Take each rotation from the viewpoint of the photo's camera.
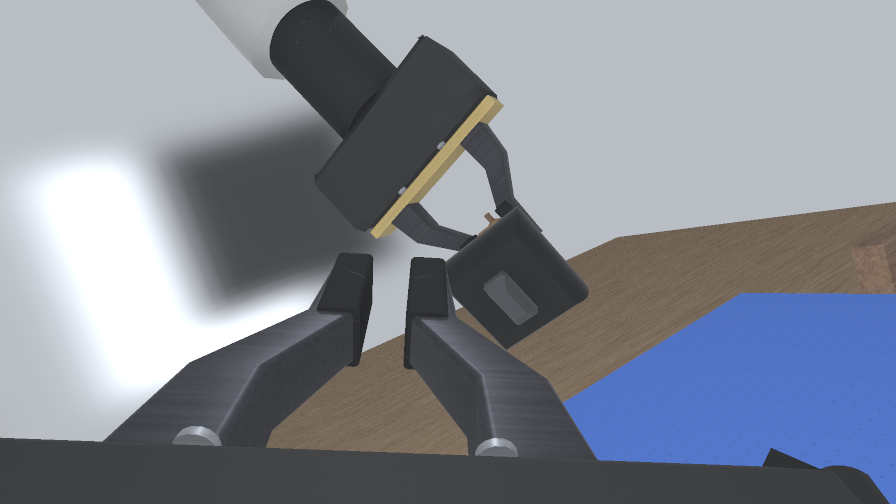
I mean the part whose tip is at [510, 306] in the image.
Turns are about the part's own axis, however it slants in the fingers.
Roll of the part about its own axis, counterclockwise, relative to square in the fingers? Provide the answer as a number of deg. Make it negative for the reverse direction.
-7.2
